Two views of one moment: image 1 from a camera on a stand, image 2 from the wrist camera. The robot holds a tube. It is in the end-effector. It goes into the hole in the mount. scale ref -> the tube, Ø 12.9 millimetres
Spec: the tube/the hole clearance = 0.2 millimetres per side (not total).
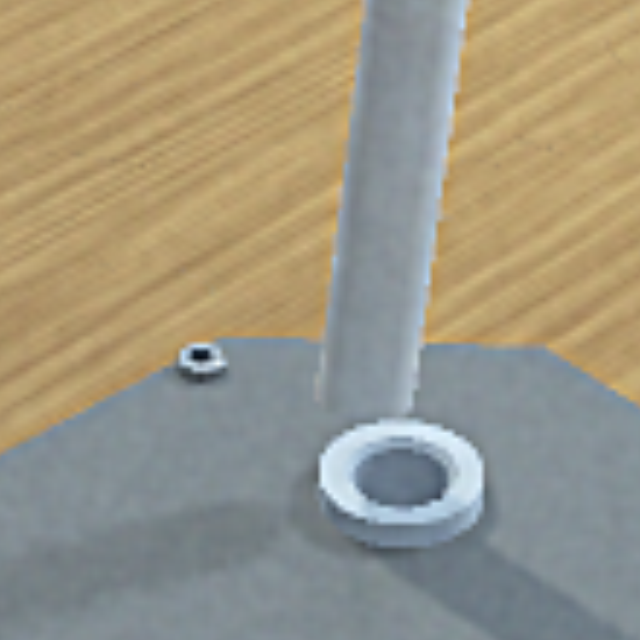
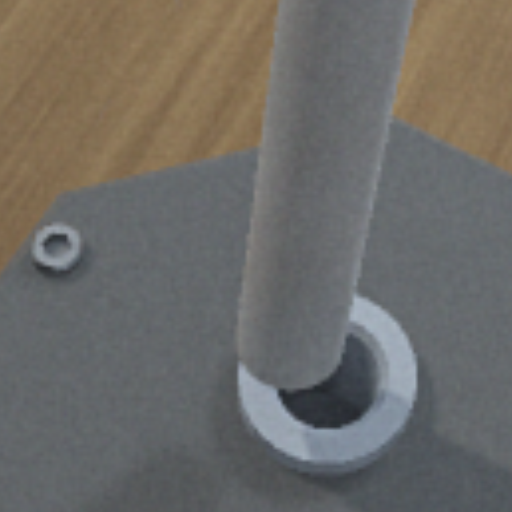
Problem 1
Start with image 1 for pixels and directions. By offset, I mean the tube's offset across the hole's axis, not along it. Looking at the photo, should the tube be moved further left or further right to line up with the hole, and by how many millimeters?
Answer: Further right, 5.2 mm

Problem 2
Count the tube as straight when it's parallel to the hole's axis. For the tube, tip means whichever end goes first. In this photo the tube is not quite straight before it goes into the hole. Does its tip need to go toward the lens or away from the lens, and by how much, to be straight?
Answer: Away from the lens, 7°

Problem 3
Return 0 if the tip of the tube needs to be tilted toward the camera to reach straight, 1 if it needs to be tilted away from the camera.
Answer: 1

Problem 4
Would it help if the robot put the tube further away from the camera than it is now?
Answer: No

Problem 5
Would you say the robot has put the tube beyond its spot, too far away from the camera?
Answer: Yes

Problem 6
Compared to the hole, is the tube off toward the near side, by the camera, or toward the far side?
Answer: Toward the far side, 0.8 mm.

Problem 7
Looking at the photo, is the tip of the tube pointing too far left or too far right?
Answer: It's pointing too far left.

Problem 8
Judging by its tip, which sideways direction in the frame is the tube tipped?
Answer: Left

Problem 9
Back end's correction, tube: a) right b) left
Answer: b
